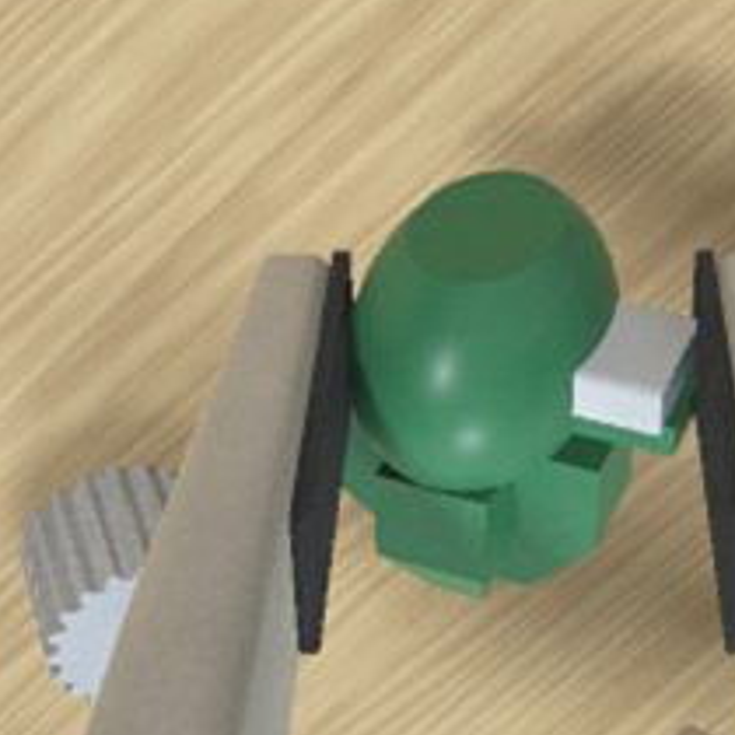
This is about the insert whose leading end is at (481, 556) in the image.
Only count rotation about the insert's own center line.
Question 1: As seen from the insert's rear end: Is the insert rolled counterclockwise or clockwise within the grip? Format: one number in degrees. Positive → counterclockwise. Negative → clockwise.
-21
